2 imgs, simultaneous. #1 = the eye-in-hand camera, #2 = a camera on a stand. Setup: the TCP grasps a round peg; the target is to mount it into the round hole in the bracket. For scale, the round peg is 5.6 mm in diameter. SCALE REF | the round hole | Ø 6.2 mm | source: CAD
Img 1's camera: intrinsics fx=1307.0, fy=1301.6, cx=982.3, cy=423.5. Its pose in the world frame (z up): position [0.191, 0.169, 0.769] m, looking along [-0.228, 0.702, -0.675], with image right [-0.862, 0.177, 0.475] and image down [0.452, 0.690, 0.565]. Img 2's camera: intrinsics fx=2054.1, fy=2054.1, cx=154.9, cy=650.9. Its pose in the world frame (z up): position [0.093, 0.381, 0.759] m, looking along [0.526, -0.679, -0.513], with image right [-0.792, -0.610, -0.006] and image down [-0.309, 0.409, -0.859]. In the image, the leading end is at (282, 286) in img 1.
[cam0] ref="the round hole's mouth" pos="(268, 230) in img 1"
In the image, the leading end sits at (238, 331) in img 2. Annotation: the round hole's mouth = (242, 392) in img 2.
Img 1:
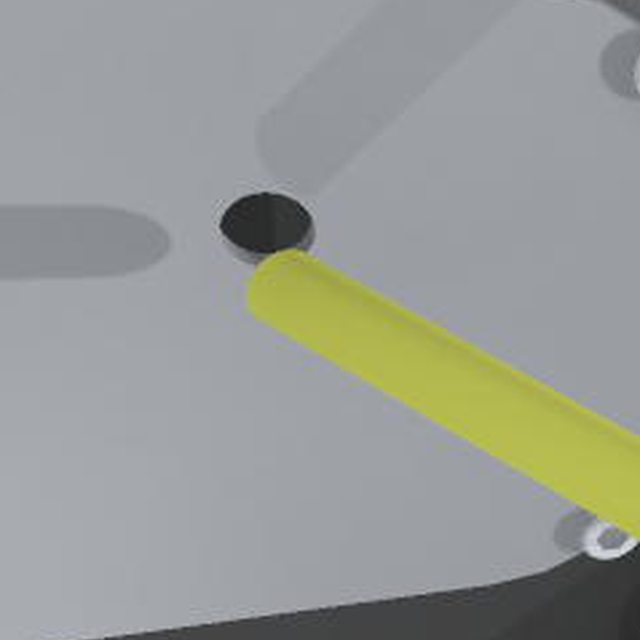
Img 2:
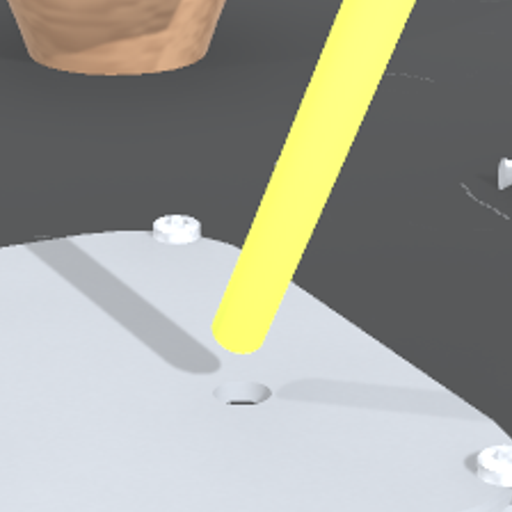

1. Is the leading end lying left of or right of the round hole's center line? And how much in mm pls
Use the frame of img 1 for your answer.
right, 0.1 mm
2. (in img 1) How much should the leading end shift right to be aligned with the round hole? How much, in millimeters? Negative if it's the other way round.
-0.1
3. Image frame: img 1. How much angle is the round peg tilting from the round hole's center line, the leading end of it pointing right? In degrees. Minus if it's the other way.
-32
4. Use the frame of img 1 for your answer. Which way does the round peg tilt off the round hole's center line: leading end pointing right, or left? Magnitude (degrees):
left, 32 degrees
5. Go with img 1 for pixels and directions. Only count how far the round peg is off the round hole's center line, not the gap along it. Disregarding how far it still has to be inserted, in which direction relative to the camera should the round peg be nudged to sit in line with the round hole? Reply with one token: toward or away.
toward
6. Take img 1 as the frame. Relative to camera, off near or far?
Far
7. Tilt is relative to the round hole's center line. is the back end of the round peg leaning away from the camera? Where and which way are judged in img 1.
yes
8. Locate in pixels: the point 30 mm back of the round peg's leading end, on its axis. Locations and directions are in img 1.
(611, 472)
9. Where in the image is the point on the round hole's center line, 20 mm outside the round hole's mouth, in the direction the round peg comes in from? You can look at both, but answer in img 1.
(301, 377)
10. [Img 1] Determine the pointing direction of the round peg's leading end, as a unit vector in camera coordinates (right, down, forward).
[-0.85, -0.43, 0.30]
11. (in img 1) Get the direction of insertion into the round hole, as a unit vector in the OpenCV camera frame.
[-0.47, -0.57, 0.67]
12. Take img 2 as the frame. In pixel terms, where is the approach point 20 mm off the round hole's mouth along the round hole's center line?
(245, 209)
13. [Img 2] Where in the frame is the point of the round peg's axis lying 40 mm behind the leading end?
(358, 49)
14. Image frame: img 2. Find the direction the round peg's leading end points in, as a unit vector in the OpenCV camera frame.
[-0.23, 0.48, 0.85]
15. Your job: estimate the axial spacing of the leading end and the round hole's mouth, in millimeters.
7.1 mm
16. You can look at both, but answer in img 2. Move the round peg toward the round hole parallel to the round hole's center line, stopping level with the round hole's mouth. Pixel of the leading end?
(237, 394)
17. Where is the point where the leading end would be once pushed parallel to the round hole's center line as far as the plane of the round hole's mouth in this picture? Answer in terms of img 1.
(271, 239)
